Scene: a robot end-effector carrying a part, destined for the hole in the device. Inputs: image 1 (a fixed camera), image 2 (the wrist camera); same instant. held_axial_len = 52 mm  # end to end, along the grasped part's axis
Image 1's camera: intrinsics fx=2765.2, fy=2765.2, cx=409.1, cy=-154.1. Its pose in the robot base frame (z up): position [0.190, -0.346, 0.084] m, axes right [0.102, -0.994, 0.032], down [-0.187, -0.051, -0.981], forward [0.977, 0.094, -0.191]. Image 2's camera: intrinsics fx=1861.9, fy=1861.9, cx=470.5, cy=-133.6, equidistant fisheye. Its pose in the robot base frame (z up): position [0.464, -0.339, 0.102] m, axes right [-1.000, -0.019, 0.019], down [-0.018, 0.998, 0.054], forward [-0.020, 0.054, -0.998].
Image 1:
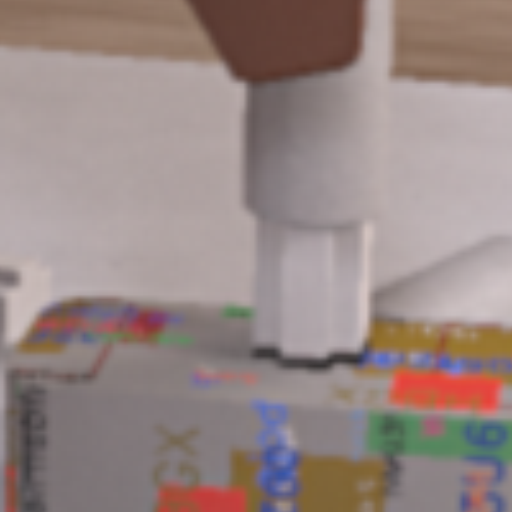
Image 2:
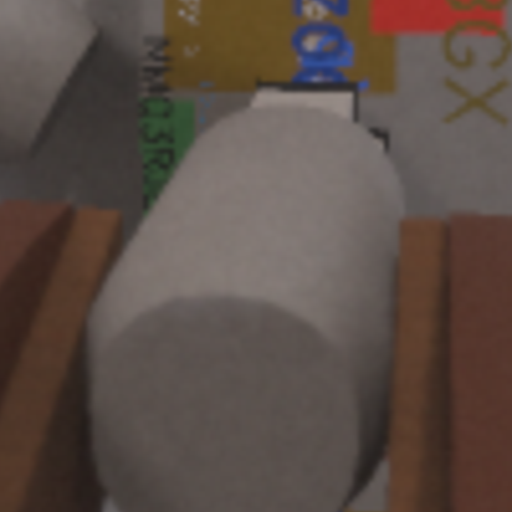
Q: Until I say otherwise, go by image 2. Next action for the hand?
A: It's lined up and straight, so guide it straight in.
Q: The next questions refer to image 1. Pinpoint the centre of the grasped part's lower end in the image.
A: (310, 339)
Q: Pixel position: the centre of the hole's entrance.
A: (311, 349)
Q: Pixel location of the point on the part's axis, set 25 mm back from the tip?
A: (316, 118)
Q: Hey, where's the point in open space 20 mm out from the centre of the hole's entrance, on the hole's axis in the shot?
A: (316, 173)
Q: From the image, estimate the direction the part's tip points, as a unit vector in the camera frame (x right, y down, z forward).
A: [-0.03, 0.98, 0.19]
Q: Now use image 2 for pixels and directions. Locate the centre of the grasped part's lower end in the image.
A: (305, 172)
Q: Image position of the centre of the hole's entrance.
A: (306, 166)
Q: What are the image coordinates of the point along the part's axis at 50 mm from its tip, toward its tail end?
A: (228, 414)
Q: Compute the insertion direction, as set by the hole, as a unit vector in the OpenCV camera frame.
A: [-0.02, -0.05, 1.00]
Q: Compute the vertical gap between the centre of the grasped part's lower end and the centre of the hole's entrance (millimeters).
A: 1 mm
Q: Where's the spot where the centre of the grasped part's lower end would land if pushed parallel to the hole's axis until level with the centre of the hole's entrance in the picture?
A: (306, 168)
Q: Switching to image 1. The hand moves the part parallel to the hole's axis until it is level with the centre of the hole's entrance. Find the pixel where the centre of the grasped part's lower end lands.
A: (310, 349)
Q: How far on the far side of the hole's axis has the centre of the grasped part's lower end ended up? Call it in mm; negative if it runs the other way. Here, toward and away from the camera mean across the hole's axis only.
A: 0
